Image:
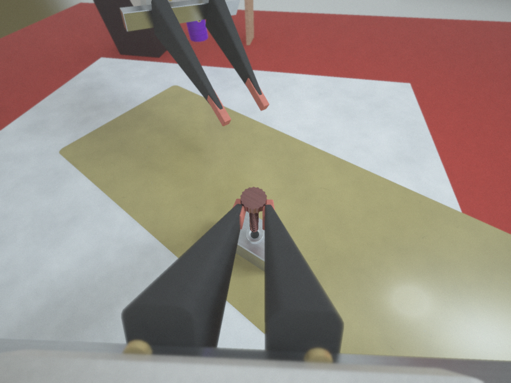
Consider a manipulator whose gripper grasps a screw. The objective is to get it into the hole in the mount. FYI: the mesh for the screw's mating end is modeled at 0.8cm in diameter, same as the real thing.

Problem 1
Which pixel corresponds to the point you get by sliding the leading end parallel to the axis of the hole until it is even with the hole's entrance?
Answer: (254, 233)

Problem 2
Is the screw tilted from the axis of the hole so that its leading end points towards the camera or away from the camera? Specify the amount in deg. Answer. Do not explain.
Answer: 0.2° towards

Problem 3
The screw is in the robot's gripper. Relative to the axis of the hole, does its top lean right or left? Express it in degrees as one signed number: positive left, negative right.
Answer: -0.9

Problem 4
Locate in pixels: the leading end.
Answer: (254, 228)

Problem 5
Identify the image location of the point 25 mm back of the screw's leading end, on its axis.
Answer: (253, 215)

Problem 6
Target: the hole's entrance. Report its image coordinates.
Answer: (254, 233)

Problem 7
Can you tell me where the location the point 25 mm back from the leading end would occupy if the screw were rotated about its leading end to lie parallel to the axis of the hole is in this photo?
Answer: (253, 215)

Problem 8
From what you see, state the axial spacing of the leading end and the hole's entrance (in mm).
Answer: 10.4
